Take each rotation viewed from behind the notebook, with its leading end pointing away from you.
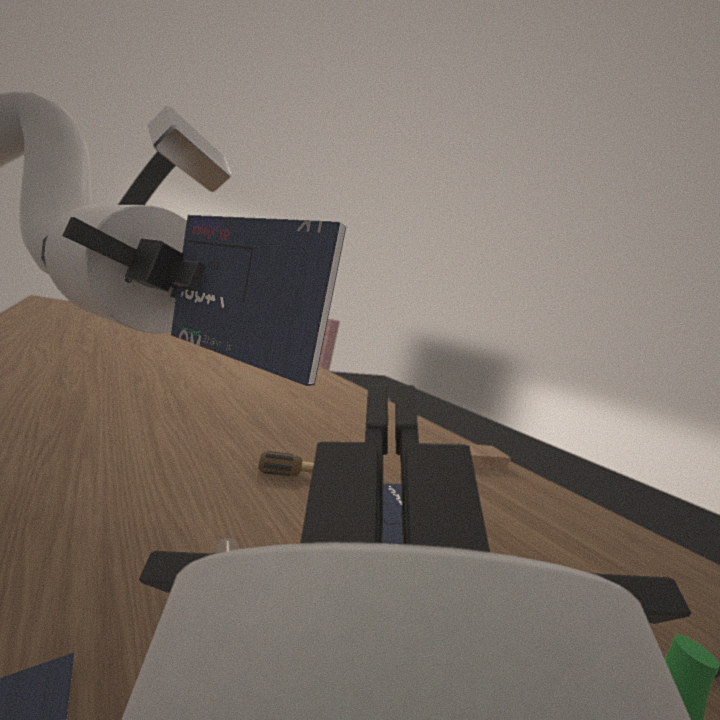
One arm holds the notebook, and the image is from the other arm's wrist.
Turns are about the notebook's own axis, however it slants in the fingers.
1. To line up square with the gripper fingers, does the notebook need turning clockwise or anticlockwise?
Anticlockwise
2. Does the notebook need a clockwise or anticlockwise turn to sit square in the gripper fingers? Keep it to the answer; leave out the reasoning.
Anticlockwise
